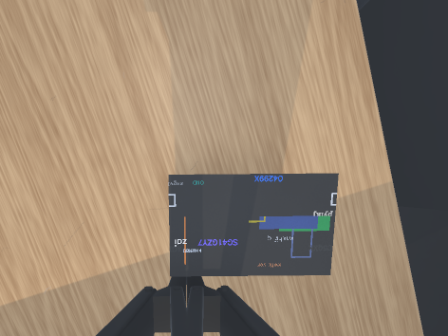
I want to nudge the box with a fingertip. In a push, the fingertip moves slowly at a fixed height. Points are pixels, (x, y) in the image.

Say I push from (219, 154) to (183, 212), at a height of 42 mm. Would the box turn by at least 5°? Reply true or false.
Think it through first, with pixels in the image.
In the image, it goes mostly down.
The center of mass is at (234, 215).
The push's line passes left of the center of mass.
Pushing down, left of the center of mass, turns it counterclockwise.
Answer: true
